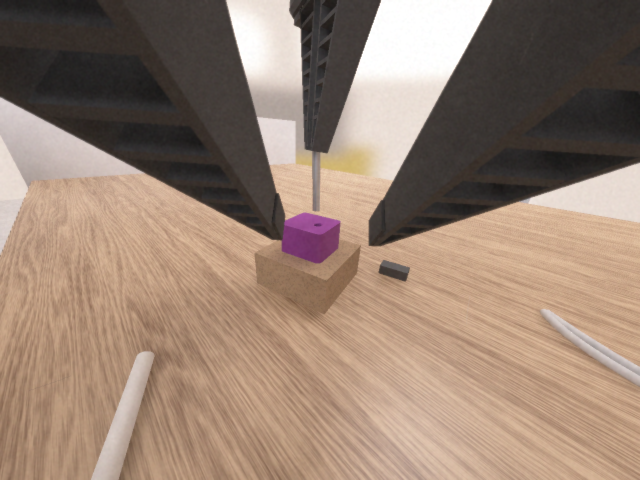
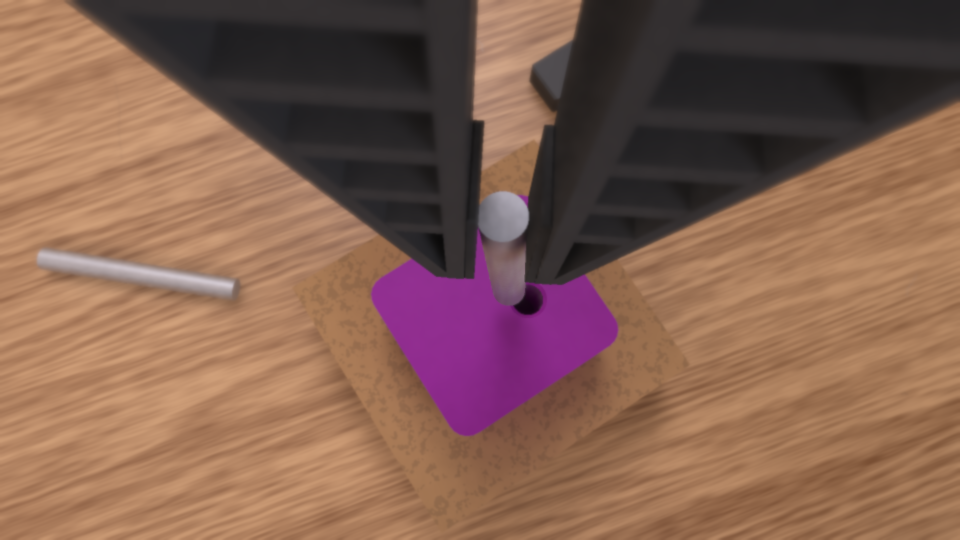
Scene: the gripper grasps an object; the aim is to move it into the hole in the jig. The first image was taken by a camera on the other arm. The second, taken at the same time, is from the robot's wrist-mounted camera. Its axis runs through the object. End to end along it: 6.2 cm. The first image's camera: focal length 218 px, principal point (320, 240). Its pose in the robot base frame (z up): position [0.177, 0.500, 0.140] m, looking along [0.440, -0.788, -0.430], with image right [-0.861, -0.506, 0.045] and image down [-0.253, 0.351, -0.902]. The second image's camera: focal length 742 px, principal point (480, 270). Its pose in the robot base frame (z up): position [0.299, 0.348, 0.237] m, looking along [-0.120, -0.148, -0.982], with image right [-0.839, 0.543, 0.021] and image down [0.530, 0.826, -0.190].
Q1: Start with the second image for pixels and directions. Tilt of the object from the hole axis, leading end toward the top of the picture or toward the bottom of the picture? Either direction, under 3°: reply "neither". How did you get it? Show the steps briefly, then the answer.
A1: Leading end at (508, 289)
50 mm back along its center line: (504, 236)
If it were straight, that would be at (528, 235)
The difference has a component of 1.0 px toward the bottom of the picture
At about 6.4 px/mm, that's 1.0 / 6.4 = 0.2 mm
Its tail end leans asin(0.2 / 50) = 0° that way
Answer: neither
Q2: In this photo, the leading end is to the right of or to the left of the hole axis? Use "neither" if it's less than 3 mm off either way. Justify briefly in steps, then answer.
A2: Leading end at (508, 289), hole at (527, 299)
Gap along the axis ≈ 12.2 mm
Pushed straight in, it lands at (505, 298)
Its miss has a component of 22.2 px left
Scale that way ≈ 4.26 px/mm
Offset = 22.2 / 4.26 = 5.2 mm
Answer: Left
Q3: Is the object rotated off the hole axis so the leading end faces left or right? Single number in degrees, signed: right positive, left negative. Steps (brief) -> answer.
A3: Leading end at (508, 289)
50 mm back along its center line: (504, 236)
If it were straight, that would be at (528, 235)
The difference has a component of 23.8 px left
At about 6.56 px/mm, that's 23.8 / 6.56 = 3.6 mm
Its tail end leans asin(3.6 / 50) = 4° that way, so its leading end points right
Answer: 4
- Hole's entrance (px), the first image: (317, 224)
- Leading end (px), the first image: (316, 210)
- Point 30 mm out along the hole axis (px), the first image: (319, 192)
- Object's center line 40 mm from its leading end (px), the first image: (316, 165)
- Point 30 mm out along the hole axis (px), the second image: (540, 275)
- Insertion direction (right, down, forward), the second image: [-0.02, 0.19, 0.98]
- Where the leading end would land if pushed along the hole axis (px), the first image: (315, 222)
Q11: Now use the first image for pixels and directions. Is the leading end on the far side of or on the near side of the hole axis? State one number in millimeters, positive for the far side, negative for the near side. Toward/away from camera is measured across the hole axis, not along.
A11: 4.8
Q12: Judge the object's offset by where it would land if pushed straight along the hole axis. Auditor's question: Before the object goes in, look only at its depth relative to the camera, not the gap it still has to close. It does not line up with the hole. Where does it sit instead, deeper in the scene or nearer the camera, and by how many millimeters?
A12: Deeper in the scene, 4.8 mm
